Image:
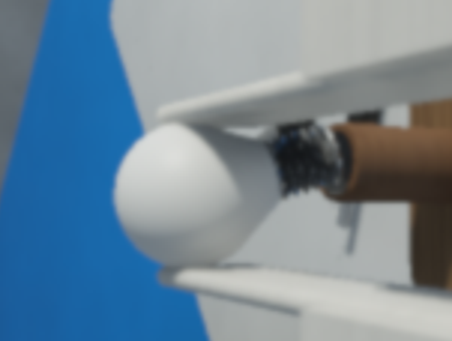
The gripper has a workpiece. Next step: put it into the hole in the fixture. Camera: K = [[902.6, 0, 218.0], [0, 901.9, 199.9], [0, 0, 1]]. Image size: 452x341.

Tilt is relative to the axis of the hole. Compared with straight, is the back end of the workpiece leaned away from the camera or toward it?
Away from the camera
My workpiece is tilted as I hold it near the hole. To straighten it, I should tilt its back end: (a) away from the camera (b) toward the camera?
b
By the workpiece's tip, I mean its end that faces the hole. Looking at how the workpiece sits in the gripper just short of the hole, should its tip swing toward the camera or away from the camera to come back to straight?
Its tip should swing 19° away from the camera.
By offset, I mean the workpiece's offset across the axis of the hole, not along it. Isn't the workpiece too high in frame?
Yes
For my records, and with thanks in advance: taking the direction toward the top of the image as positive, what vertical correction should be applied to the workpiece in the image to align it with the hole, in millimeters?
-2 mm
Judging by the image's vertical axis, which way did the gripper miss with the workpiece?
Up
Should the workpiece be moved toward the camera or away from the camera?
away from the camera
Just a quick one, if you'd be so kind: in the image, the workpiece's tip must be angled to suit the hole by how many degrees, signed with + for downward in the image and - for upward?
+19°
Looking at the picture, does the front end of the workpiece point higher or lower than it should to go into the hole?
higher
